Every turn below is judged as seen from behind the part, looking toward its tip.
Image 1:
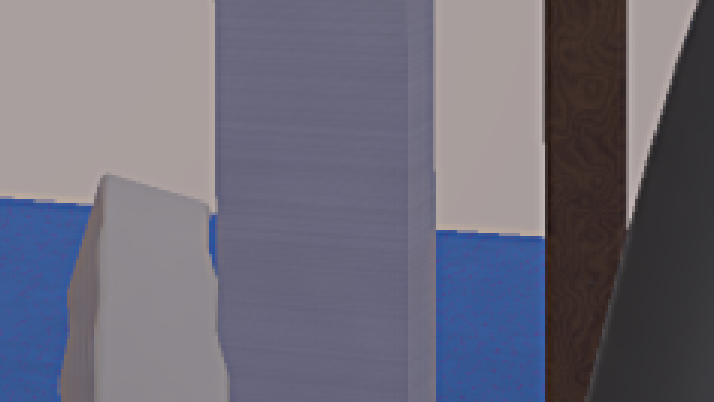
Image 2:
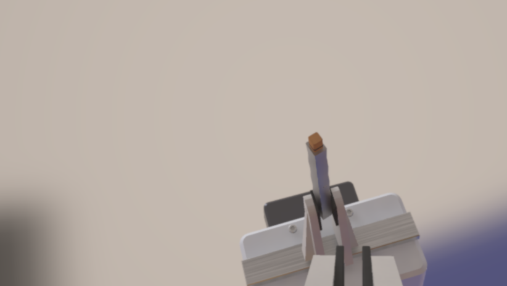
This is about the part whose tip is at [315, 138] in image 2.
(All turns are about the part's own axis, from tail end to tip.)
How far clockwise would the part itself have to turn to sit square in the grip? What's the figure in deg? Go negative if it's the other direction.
-17
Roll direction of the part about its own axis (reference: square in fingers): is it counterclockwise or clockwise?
clockwise
